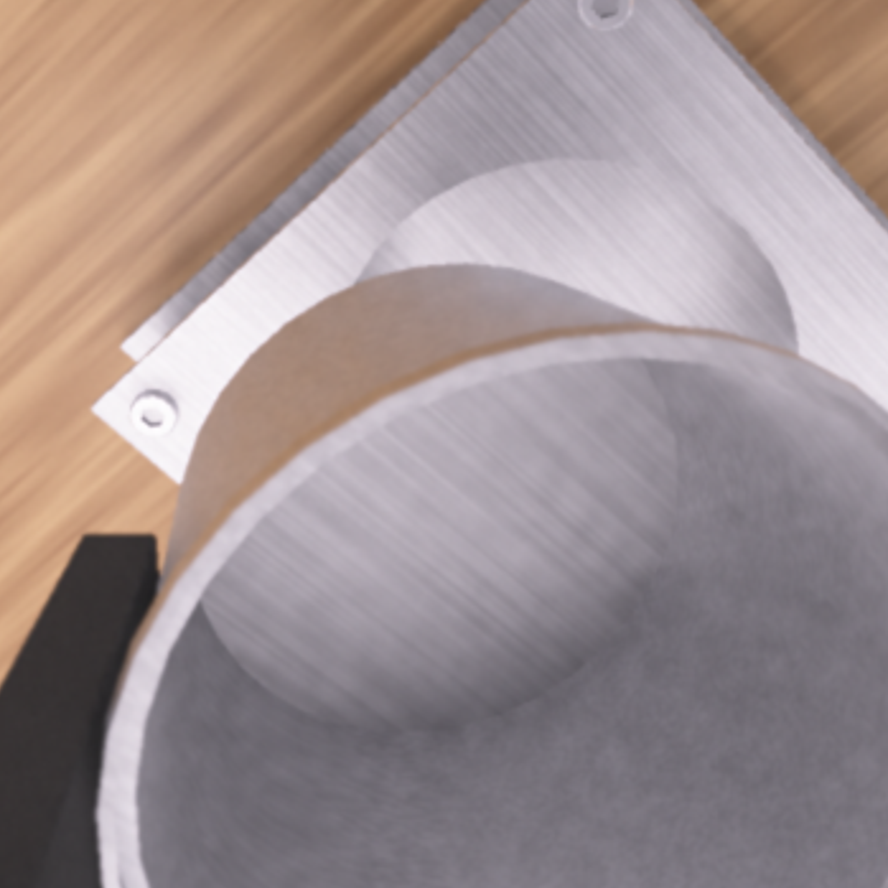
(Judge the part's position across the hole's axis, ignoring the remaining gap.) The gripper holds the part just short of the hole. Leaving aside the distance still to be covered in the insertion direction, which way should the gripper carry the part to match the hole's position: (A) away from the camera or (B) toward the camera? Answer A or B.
A
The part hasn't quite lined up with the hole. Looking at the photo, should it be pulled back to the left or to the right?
It should be pulled back to the right.
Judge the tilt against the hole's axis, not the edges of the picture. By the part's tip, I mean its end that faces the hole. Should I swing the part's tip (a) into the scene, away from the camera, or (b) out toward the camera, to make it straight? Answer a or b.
b
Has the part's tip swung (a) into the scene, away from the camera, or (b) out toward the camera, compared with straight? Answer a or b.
a
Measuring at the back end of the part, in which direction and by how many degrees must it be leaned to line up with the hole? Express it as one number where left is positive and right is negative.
+15°
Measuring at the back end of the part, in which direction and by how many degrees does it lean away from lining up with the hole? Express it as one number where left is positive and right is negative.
-15°
